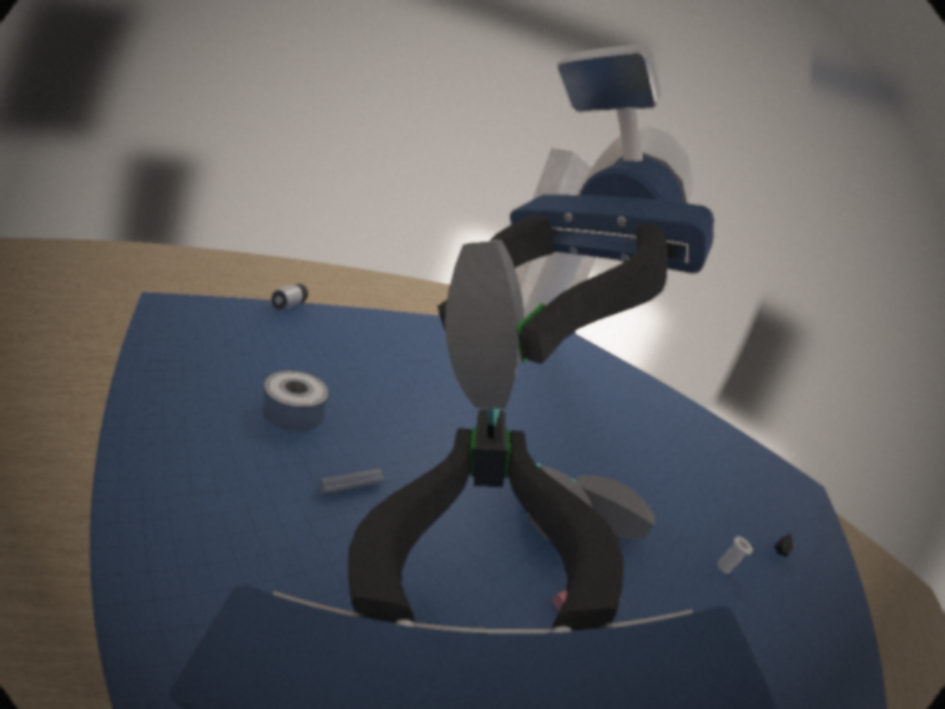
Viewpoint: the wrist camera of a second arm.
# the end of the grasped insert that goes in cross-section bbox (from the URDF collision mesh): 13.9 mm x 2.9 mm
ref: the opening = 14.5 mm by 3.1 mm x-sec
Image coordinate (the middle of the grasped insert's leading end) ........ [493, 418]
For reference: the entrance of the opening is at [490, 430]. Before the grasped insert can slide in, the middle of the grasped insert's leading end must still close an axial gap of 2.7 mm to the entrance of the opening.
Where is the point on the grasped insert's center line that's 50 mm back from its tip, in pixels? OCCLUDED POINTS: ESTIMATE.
[487, 305]

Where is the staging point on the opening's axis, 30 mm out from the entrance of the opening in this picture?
[493, 365]

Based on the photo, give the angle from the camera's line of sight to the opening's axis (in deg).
57°

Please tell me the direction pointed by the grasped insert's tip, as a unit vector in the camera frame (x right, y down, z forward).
[0.08, 0.93, 0.35]

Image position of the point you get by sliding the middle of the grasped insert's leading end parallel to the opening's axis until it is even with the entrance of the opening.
[493, 423]

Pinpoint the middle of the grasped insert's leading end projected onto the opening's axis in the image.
[490, 424]

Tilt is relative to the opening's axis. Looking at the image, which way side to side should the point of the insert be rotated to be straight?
Left

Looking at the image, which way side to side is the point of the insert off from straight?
Right

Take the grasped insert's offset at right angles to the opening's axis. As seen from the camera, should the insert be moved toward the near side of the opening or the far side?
near

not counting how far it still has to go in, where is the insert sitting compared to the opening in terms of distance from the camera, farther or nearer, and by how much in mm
farther, 5 mm
